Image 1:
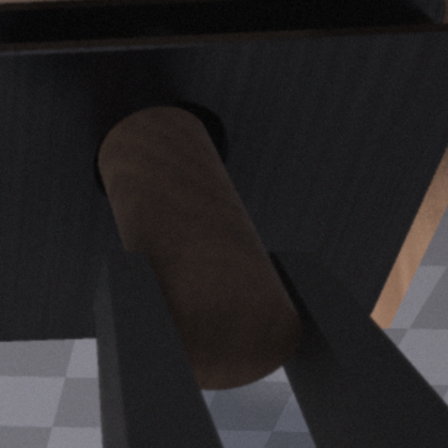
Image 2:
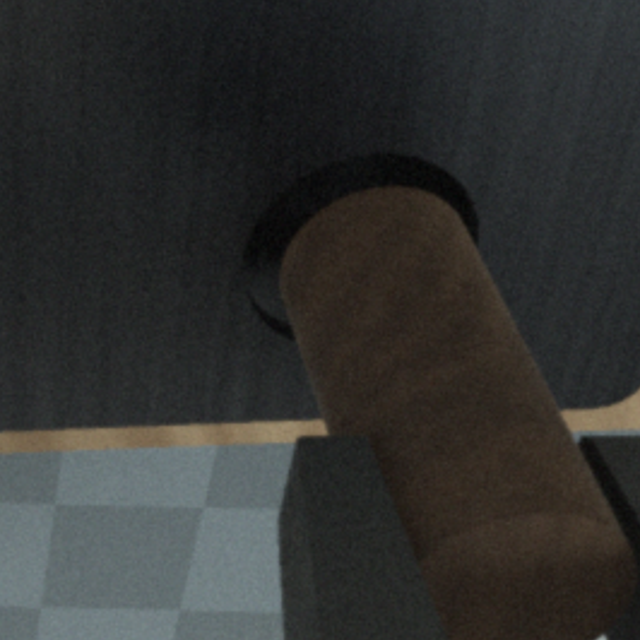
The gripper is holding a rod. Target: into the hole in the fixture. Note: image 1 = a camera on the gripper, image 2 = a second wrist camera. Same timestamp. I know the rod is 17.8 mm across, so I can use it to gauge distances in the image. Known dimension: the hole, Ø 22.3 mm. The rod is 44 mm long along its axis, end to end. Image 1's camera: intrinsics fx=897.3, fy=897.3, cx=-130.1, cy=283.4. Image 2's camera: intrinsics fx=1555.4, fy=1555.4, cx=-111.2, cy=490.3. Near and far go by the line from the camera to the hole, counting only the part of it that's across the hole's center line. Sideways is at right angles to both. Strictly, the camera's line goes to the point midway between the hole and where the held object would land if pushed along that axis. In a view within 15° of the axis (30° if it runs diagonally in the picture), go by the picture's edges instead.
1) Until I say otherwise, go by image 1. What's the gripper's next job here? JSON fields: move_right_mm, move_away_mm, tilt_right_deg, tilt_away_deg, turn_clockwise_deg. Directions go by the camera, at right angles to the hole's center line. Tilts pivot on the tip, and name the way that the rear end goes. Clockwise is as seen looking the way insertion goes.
{"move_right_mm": 0.8, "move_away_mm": 1.8, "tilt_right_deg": 0, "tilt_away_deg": 0, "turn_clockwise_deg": 0}
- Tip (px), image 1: [152, 153]
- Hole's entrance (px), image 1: [160, 158]
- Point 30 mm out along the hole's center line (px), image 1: [210, 277]
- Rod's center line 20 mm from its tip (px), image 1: [183, 228]
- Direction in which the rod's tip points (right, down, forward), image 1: [0.01, -0.67, 0.74]
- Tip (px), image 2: [373, 267]
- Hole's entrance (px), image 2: [359, 255]
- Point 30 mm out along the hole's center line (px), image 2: [441, 461]
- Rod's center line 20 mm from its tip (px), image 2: [428, 397]
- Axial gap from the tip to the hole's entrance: 0 mm
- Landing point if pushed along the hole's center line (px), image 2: [372, 266]
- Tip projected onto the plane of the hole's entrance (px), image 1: [152, 152]
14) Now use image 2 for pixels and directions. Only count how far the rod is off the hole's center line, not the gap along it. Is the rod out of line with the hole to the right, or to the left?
right
